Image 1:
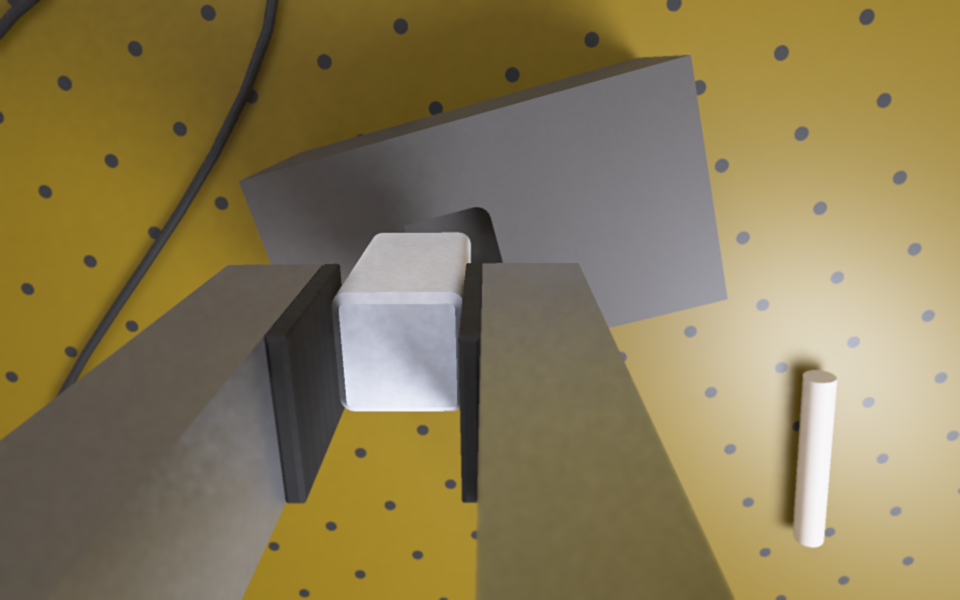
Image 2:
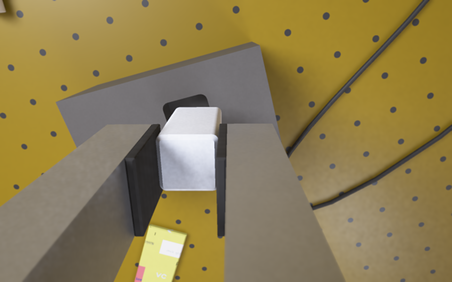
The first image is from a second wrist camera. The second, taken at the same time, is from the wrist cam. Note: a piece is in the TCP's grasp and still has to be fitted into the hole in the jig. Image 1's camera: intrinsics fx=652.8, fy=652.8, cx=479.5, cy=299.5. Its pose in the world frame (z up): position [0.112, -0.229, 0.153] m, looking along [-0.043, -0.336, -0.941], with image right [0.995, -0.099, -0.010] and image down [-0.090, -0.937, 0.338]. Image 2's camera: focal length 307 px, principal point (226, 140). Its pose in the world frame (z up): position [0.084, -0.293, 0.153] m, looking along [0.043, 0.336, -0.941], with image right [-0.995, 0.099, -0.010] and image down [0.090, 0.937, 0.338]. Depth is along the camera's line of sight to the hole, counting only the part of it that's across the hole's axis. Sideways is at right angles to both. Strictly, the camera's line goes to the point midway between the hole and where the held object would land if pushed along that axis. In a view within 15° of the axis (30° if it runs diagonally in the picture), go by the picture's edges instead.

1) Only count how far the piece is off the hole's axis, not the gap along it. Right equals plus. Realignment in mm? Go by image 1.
4 mm

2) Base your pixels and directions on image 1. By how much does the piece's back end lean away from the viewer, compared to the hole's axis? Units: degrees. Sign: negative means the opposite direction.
0

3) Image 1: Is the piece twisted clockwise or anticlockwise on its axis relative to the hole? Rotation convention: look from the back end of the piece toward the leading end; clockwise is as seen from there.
clockwise

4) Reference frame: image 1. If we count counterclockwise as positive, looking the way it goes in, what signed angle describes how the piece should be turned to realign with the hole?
15°
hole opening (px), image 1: (452, 262)
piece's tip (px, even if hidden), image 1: (423, 278)
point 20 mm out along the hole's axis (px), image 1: (446, 299)
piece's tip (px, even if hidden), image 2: (199, 128)
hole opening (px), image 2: (189, 120)
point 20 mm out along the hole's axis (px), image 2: (182, 137)
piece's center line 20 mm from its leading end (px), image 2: (192, 149)
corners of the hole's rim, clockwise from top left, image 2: (160, 104), (205, 92), (217, 135), (175, 146)
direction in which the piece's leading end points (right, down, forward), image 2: [0.01, -0.34, 0.94]
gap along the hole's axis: 10 mm
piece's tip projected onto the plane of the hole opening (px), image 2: (201, 120)
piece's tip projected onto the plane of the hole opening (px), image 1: (428, 261)

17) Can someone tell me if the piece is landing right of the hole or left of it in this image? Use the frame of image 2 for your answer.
It's landing right of it.

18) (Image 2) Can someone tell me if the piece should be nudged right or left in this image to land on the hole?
It should be nudged left.
